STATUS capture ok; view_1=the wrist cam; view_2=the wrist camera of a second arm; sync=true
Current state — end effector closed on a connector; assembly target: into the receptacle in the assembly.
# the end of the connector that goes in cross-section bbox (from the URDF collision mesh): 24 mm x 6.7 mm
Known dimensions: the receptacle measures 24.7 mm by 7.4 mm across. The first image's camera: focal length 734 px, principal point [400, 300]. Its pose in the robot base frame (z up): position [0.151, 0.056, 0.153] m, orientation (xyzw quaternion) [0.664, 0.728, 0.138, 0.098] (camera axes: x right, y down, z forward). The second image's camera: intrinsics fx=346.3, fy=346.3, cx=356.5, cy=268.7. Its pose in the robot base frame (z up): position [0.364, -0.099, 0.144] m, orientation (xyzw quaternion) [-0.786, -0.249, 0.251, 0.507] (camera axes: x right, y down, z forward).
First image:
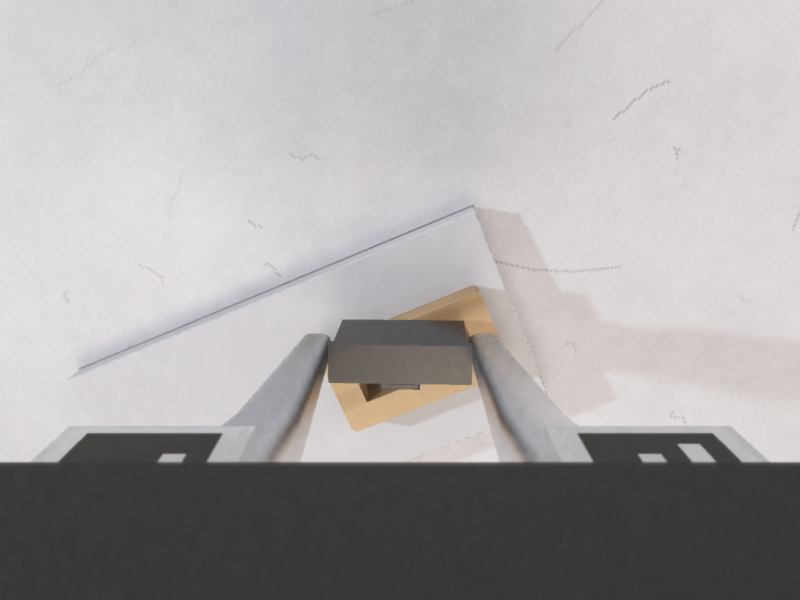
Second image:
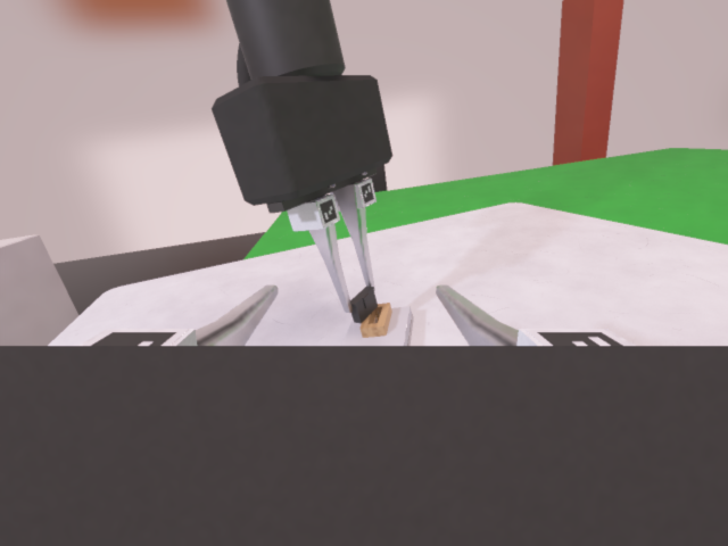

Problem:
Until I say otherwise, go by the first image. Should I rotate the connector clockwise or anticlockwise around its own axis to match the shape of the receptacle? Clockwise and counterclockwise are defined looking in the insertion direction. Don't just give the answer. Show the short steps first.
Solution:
Across its leading end, its midline runs from [343, 334] to [463, 336]
Matched to the receptacle, that would run from [348, 357] to [459, 313]
So it's rolled about 23° clockwise
So: anticlockwise
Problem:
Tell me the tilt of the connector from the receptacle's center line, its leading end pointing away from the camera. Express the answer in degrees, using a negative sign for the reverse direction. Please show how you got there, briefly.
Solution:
If it were straight, the connector would be seen about 17° from end-on
It's seen about 18° from end-on
Its tail end leans 18 - 17 = 1° further from the camera, so its leading end points nearer to the camera
So: -1
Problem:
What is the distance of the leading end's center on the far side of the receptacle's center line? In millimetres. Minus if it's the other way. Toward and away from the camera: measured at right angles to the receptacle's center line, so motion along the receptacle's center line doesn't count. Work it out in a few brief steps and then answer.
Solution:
The first image: leading end at [403, 335], receptacle at [415, 364]
The second image: leading end at [366, 314], receptacle at [375, 314]
Let g be the gap along the axis, d the offset away from the first image's camera, and s the offset to the right in the first image
s ≈ -2.3 mm
In the first image it looks -5.8 mm out along the axis: 0.32 g + 0.95 d + 0.02 s = -5.8
In the second image it looks 2.0 mm out along the axis: 0.89 g - 0.28 d + 0.37 s = 2.0
Solving: g = 1.2 mm, d = -6.5 mm
So: -6.5
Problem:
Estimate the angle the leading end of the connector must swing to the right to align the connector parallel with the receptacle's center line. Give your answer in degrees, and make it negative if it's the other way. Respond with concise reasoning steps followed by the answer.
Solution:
Leading end at [403, 335]
10 mm back along its center line: [401, 352]
If it were straight, that would be at [403, 351]
The difference has a component of 2.2 px to the left
At about 5.39 px/mm, that's 2.2 / 5.39 = 0.4 mm
Its tail end leans asin(0.4 / 10) = 2° that way, so its leading end points to the right
So: -2
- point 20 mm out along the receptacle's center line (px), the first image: [418, 401]
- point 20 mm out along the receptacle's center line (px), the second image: [369, 291]
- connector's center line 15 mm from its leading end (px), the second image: [361, 297]
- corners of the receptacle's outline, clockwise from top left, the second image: [373, 307], [382, 306], [377, 323], [367, 324]
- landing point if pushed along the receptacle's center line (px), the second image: [366, 315]
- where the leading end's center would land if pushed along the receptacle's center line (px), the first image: [403, 334]
